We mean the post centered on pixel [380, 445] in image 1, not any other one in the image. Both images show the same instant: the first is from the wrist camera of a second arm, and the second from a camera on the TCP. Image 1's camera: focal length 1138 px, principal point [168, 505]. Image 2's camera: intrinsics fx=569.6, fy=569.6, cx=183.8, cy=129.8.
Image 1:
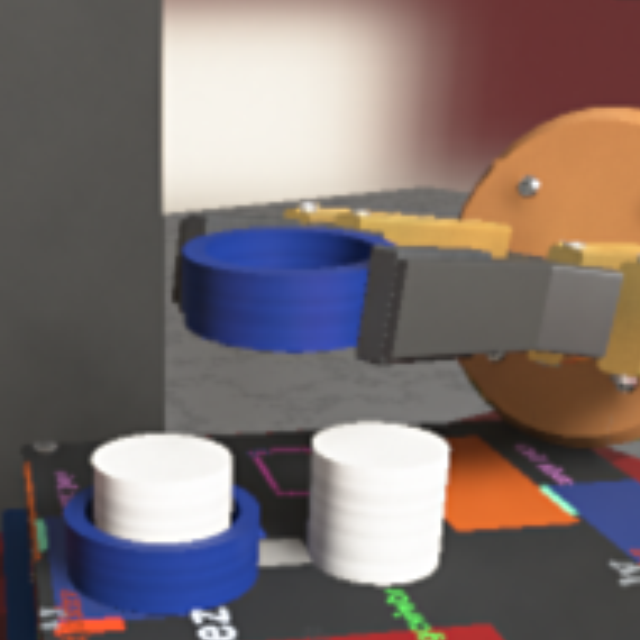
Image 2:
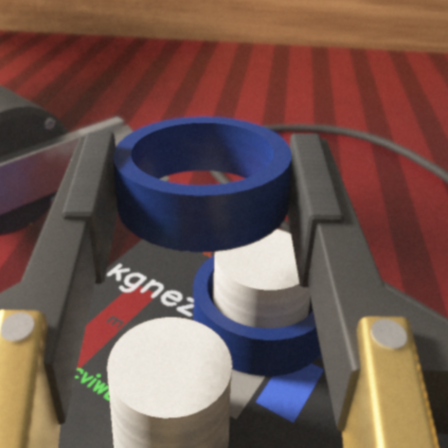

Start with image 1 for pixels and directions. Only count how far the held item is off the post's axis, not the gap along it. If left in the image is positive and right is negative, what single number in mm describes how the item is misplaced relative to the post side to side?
+17.9 mm

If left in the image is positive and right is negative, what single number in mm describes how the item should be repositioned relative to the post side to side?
-17.9 mm

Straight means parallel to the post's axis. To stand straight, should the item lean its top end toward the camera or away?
away

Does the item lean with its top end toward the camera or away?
toward

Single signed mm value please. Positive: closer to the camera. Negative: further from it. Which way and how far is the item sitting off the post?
11.4

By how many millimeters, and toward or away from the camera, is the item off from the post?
11.4 mm toward the camera.
